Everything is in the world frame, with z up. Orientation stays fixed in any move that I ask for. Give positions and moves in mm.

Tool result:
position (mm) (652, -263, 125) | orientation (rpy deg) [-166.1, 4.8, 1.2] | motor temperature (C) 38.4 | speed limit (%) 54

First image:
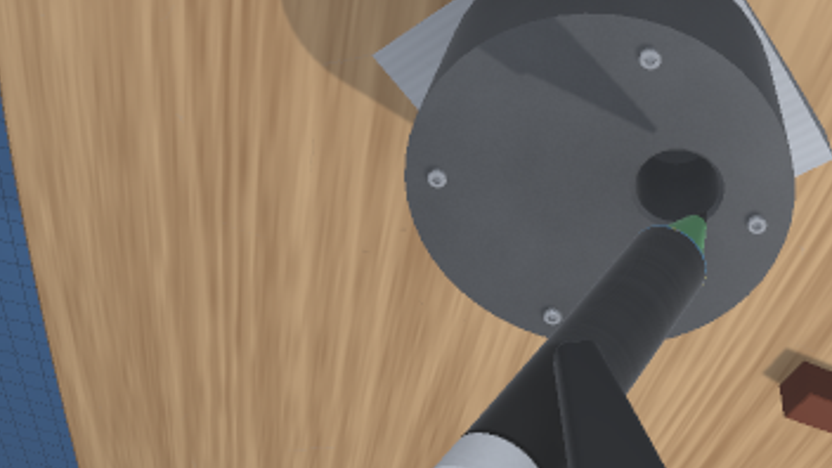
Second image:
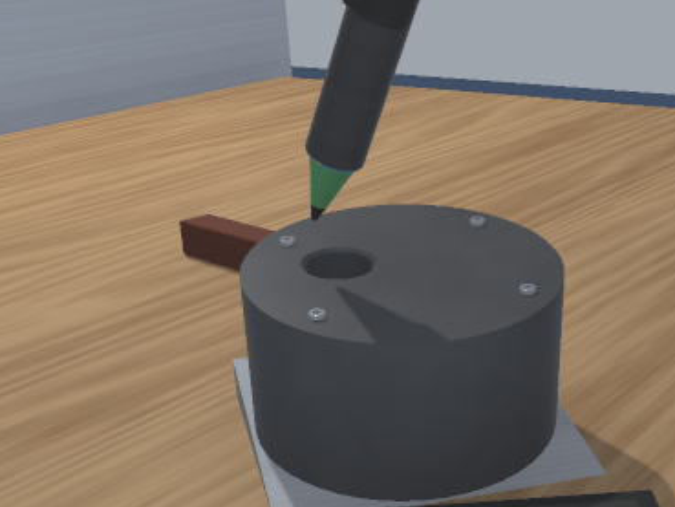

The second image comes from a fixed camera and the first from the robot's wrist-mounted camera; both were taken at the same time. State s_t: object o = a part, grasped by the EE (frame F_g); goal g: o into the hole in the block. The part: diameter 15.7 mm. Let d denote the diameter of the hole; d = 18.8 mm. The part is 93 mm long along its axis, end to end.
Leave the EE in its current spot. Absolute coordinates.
(652, -263, 125)
